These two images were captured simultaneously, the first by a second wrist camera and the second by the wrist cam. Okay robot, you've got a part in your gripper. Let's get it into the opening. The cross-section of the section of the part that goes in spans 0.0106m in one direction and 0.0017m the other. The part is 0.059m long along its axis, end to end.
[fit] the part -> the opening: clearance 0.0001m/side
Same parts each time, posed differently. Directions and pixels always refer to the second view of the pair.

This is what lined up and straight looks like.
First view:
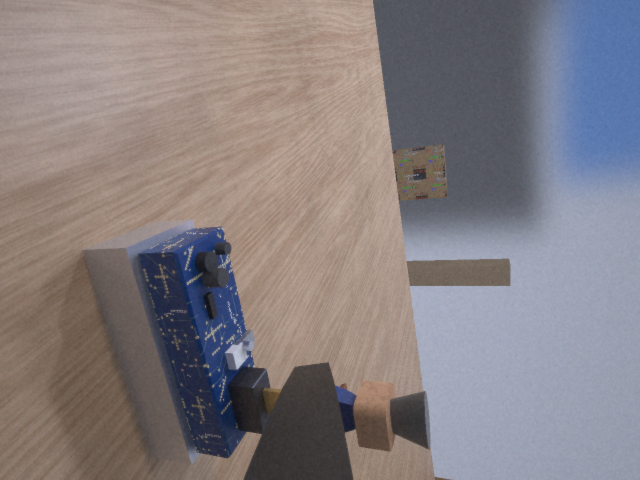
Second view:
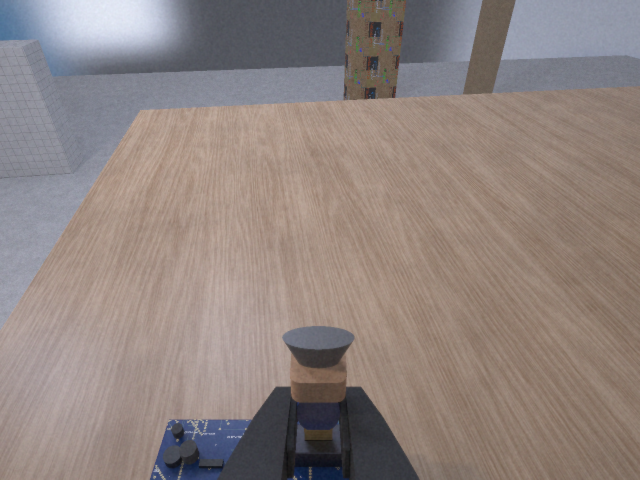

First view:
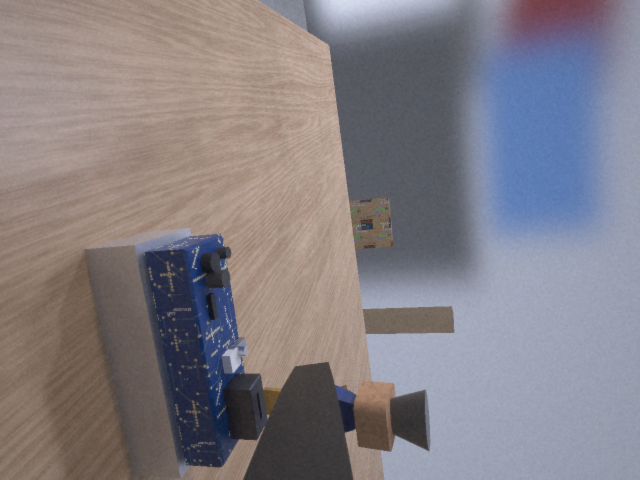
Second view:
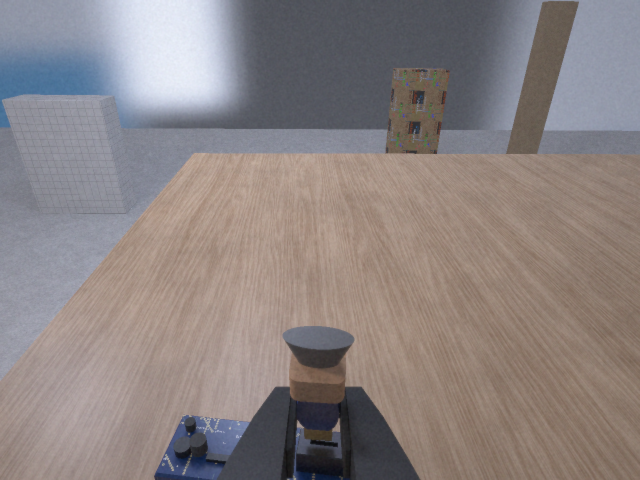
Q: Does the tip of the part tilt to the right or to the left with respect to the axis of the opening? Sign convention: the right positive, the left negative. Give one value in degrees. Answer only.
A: 1
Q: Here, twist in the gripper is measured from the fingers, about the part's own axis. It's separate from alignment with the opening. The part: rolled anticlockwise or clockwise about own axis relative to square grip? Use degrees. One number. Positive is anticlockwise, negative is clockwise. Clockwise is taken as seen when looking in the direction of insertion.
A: -5
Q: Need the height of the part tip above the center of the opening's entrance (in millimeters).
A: 2.9

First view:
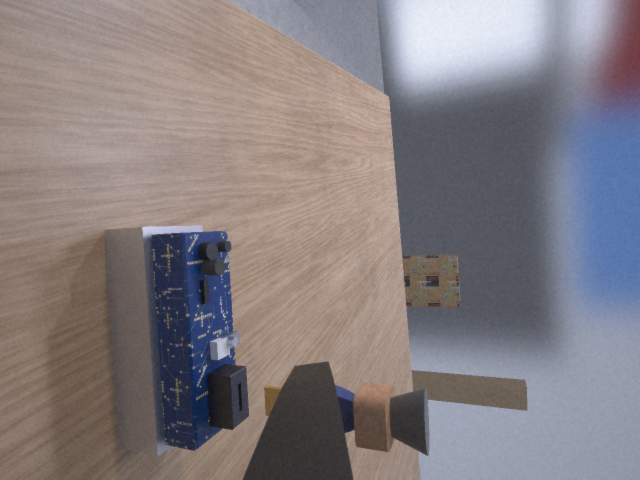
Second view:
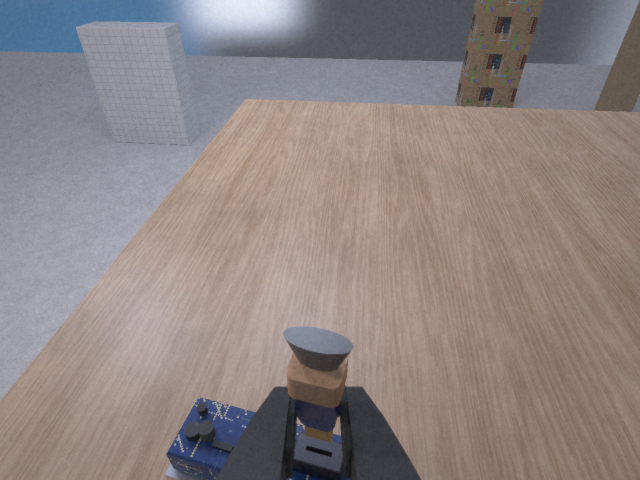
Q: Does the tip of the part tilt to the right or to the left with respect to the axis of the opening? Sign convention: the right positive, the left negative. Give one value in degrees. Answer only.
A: 0
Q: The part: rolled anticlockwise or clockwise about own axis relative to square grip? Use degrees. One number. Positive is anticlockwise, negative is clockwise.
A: -16
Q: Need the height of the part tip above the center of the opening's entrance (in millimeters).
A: 11.4

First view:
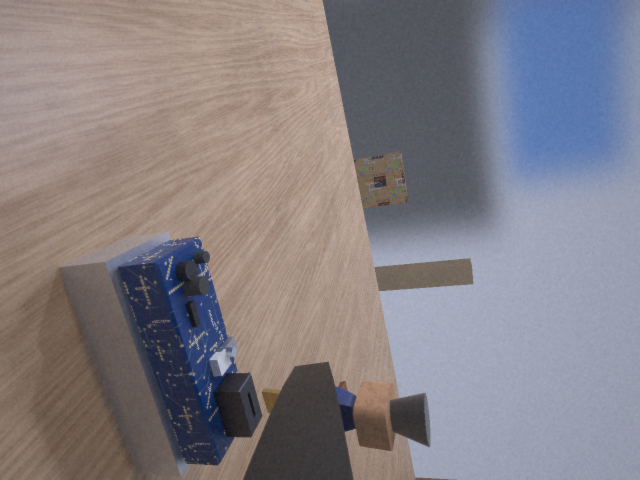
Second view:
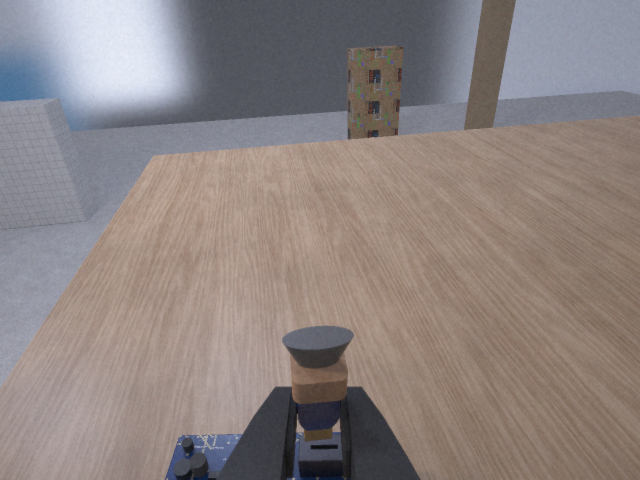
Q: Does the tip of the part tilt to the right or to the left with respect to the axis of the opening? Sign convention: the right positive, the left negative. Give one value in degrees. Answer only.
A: -2
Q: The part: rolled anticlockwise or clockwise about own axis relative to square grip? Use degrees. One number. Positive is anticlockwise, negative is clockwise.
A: 6
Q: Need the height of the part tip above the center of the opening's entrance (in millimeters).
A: 6.5

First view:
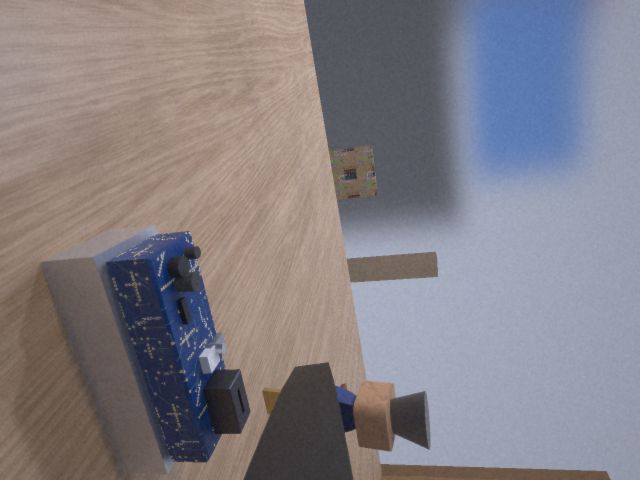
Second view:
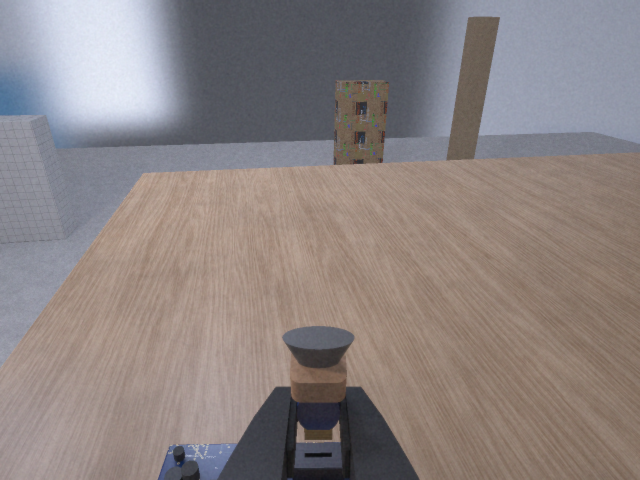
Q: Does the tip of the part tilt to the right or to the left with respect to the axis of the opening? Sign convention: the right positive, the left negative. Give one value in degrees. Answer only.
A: 0
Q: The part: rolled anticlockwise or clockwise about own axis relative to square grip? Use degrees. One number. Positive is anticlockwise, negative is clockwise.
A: 0
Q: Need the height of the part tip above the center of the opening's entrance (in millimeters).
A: 9.8
